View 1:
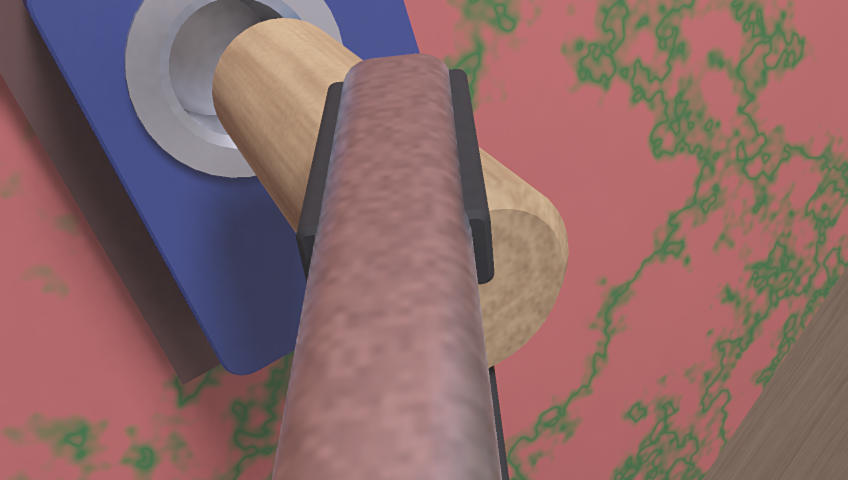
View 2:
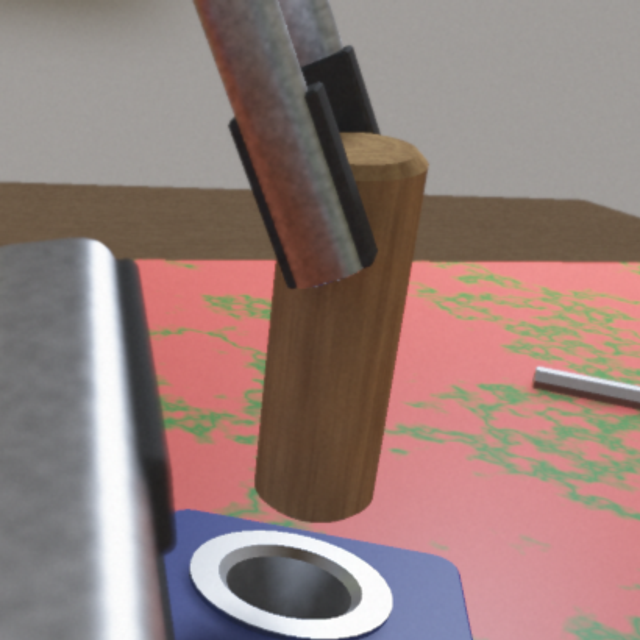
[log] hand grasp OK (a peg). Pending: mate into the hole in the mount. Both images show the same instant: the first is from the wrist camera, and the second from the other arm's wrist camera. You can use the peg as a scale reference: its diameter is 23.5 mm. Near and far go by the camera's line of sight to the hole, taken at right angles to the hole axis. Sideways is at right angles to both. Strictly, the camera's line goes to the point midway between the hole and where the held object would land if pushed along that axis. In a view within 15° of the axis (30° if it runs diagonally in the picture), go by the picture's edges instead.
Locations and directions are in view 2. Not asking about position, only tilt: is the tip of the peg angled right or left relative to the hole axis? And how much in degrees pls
right, 4 degrees

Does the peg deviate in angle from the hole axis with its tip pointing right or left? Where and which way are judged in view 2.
right

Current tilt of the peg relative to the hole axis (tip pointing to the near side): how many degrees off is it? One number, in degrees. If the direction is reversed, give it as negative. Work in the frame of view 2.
-8

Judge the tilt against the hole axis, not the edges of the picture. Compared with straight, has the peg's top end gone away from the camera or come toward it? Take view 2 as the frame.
Toward

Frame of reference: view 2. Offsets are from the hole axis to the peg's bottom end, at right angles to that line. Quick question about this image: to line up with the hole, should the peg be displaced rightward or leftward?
It should be displaced leftward.

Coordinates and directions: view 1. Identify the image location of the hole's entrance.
[242, 70]

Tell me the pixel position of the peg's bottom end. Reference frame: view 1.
[279, 85]

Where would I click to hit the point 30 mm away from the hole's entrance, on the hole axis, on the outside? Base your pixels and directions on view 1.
[294, 96]

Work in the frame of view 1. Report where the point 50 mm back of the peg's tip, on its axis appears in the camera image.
[402, 212]

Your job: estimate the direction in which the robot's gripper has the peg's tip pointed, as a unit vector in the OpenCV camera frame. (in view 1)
[-0.44, -0.46, 0.78]

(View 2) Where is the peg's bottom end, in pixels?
[312, 495]

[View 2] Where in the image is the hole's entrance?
[290, 580]

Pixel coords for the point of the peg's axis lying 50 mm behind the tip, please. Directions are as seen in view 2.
[343, 259]

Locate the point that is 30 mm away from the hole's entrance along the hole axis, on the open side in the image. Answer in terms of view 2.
[317, 450]

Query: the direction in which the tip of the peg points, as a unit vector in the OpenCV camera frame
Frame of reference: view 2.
[0.01, 0.85, 0.53]

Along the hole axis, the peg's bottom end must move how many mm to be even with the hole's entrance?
20 mm

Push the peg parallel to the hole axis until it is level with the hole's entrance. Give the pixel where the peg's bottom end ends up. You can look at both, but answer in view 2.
[294, 581]

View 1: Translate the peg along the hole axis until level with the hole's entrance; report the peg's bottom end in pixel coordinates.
[246, 69]

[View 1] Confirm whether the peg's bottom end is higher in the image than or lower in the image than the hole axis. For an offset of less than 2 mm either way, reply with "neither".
neither
